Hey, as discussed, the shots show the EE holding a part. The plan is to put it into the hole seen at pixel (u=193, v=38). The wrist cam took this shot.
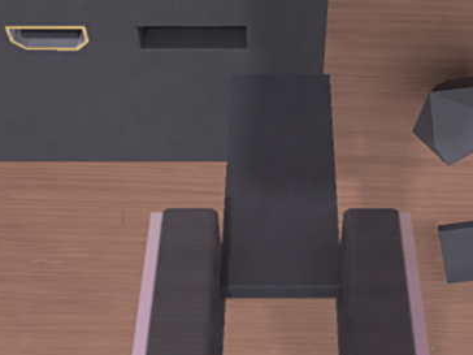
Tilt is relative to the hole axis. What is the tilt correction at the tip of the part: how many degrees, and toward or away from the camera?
3° toward the camera
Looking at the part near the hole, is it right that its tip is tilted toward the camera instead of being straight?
No
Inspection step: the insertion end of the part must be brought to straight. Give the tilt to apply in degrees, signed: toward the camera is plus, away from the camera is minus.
3°
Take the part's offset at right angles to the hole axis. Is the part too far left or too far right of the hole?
right
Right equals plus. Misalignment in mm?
17.7 mm
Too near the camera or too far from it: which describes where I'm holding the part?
Too far from it.
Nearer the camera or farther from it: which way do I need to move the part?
Nearer the camera.
